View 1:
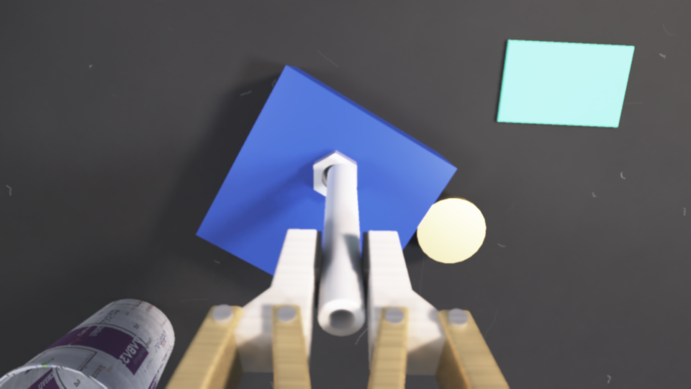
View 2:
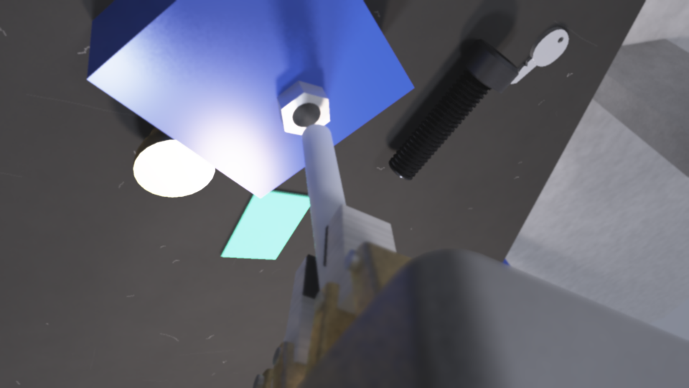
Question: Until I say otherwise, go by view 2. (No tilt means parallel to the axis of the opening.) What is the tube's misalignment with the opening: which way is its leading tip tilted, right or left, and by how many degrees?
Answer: Right, 9 degrees

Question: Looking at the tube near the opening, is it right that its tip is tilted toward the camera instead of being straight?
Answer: No

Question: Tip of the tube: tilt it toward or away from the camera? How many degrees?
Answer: Toward, 8°

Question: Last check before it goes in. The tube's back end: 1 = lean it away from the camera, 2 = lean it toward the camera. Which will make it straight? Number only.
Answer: 1

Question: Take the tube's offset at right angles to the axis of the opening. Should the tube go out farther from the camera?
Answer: No

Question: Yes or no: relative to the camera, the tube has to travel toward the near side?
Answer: Yes
